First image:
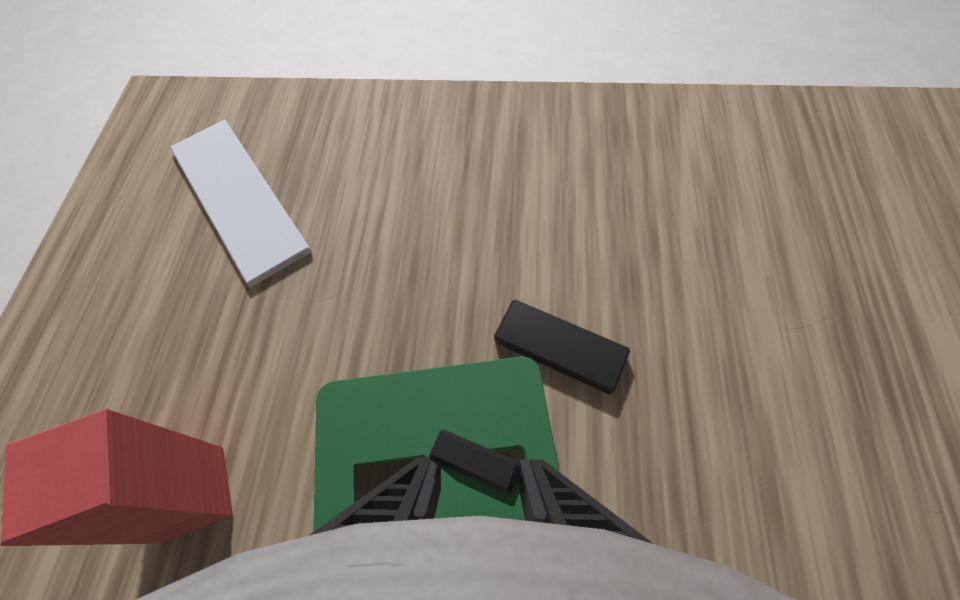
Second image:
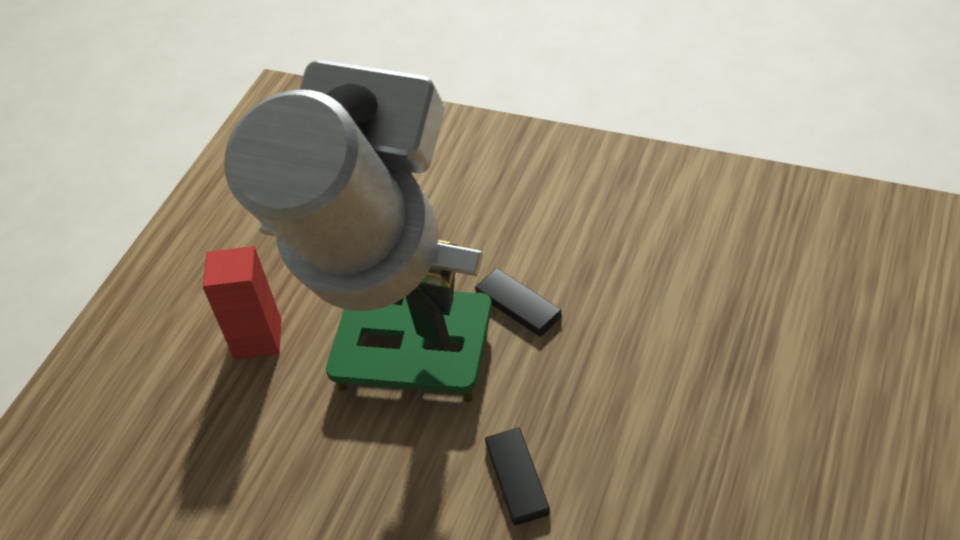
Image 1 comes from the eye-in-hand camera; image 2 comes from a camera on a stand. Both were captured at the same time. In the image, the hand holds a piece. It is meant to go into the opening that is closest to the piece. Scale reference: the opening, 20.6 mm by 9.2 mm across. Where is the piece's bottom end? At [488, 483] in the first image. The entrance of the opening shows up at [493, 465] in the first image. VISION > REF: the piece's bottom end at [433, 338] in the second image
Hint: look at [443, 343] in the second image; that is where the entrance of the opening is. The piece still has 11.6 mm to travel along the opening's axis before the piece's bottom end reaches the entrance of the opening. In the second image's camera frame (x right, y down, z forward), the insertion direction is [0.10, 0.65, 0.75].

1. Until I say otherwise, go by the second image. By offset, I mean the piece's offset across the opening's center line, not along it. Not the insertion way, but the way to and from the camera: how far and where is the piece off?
5 mm too close to the camera

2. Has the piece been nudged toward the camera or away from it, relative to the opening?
Toward it

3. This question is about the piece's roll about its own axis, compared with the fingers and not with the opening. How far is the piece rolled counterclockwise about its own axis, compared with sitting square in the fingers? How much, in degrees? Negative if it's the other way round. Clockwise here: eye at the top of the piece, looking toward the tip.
-22

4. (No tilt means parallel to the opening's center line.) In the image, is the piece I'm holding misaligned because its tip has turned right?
Yes

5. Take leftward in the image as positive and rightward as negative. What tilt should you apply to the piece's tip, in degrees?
2°

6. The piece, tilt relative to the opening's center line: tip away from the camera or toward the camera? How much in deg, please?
Toward, 1°

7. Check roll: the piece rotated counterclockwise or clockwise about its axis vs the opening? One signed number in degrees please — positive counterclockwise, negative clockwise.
-30

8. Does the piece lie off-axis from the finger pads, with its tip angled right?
Yes

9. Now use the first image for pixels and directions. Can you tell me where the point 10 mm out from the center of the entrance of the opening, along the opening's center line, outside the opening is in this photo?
[493, 460]

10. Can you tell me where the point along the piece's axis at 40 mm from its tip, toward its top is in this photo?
[477, 465]

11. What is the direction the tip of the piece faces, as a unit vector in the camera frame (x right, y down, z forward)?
[0.10, 0.44, 0.89]

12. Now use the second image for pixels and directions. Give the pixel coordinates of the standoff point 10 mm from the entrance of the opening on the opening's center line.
[440, 330]

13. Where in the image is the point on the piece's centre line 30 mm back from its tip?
[422, 299]

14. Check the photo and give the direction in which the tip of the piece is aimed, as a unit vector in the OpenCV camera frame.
[0.14, 0.66, 0.74]

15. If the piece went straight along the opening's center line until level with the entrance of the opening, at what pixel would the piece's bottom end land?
[436, 352]

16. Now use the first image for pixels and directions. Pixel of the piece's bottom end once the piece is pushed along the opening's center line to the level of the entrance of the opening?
[489, 486]
